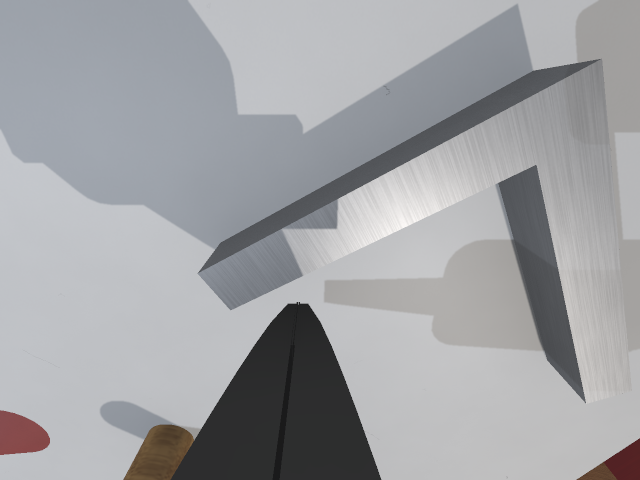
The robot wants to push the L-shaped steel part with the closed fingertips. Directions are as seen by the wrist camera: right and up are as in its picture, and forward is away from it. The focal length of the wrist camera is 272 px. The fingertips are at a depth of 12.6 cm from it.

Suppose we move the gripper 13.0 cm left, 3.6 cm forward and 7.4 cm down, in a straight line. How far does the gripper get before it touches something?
All the way

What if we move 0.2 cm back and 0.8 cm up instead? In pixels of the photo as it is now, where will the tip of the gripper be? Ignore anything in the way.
(298, 296)

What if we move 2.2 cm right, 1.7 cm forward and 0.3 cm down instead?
(343, 310)

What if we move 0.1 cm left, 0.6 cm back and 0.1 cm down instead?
(295, 320)

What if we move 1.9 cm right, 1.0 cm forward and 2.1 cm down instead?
(337, 350)
